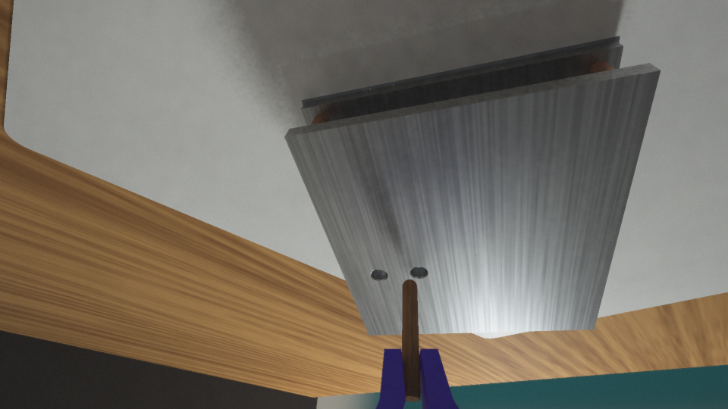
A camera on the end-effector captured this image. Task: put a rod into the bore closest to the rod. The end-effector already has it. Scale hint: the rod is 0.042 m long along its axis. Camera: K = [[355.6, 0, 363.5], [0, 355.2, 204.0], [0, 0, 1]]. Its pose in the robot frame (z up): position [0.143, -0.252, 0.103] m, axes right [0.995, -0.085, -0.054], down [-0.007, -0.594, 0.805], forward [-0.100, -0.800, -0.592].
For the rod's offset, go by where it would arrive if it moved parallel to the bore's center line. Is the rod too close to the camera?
No.
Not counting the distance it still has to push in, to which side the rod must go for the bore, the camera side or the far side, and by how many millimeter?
To the camera side, 1.5 mm.
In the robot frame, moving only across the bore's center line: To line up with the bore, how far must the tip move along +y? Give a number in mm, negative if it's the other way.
1.5
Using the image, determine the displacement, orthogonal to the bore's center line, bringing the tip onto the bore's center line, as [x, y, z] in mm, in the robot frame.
[3.5, 1.5, -0.2]
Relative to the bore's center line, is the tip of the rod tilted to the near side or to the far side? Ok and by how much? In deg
7° to the near side
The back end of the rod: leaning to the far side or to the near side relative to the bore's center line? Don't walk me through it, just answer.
Far side
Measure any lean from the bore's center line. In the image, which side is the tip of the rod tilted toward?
Left
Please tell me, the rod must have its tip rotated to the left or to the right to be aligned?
To the right.
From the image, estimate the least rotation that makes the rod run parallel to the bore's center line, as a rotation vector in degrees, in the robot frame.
[-6, -2, 0]
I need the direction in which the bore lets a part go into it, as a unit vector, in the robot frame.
[0.05, -0.25, -0.97]
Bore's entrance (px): [418, 272]
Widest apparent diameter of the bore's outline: 16 px
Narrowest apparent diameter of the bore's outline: 11 px
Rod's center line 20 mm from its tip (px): [410, 330]
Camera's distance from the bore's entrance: 14.3 cm
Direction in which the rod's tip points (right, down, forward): [0.08, -0.72, 0.69]
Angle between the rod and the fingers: 8°
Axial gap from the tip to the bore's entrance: 2.9 mm
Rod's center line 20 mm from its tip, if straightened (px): [408, 326]
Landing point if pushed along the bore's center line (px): [409, 274]
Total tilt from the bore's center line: 7°
